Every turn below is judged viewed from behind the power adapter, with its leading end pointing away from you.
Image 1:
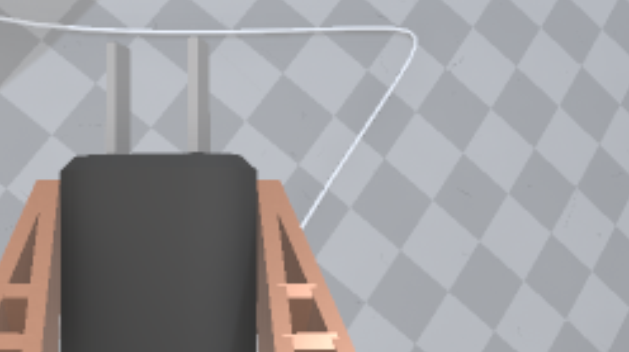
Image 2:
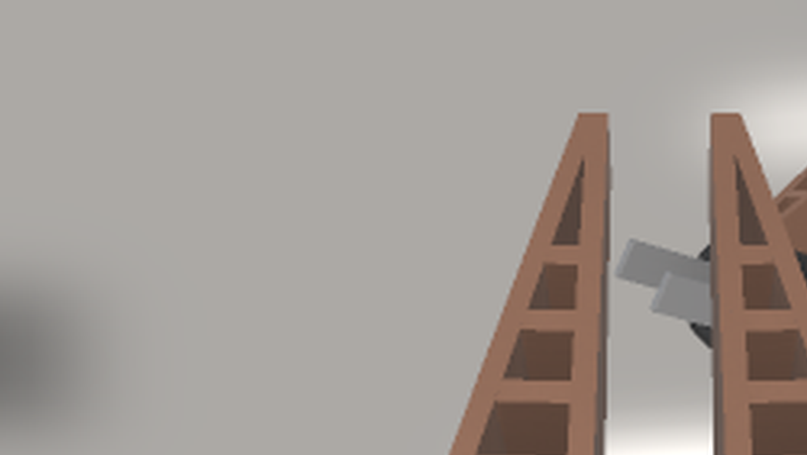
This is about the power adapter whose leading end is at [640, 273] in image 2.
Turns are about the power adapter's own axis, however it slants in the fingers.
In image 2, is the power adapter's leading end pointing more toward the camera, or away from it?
toward
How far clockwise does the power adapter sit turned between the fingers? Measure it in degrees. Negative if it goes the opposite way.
-19
